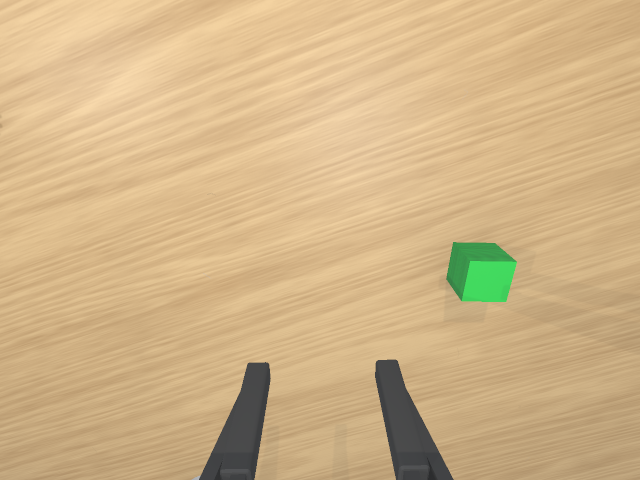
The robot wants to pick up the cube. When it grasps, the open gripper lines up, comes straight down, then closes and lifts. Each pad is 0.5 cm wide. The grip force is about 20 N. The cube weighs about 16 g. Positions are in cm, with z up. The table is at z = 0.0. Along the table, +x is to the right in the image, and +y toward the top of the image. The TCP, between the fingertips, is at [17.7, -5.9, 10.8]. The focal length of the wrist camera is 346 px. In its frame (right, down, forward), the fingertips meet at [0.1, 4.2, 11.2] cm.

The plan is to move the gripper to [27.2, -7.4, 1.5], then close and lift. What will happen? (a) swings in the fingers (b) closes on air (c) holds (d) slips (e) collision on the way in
c
